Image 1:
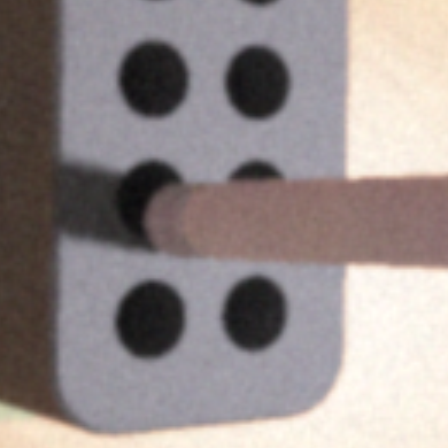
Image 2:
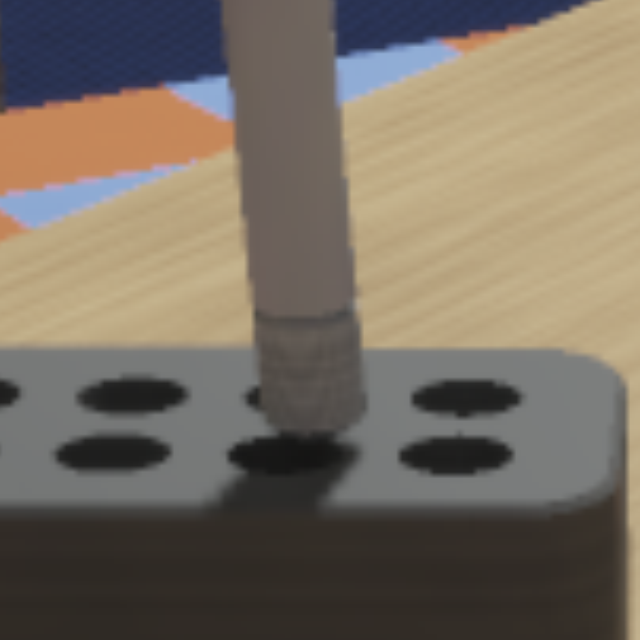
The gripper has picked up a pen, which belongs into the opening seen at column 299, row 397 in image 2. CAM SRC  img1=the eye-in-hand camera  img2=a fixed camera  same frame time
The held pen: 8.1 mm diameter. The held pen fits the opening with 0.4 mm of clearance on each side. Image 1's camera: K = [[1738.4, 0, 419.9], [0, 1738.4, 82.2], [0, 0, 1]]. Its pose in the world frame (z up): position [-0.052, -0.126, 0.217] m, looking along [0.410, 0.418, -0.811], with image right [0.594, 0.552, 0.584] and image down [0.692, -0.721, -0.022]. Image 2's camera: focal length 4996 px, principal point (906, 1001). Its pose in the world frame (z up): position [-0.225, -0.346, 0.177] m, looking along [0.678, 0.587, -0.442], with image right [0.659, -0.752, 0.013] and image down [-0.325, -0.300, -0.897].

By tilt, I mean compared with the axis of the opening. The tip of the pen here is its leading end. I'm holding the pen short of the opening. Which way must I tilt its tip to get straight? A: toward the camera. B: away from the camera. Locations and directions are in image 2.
A
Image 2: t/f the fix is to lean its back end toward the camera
false
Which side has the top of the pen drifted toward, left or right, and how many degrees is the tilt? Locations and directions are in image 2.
Left, 3°
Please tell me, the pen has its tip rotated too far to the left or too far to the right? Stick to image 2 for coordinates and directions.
Too far to the right.
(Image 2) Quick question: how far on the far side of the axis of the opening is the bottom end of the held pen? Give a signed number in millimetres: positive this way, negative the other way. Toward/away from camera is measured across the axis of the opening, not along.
-11
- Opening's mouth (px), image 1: (256, 197)
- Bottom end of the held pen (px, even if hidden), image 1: (177, 220)
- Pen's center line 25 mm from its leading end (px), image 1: (282, 221)
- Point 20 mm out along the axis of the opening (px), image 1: (353, 203)
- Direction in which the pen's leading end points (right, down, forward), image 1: [-0.53, 0.07, 0.85]
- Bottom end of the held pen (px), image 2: (315, 423)
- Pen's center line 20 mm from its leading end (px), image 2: (292, 177)
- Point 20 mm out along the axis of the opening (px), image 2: (289, 151)
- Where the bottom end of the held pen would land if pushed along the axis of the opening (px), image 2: (316, 445)
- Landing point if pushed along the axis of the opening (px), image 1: (169, 219)
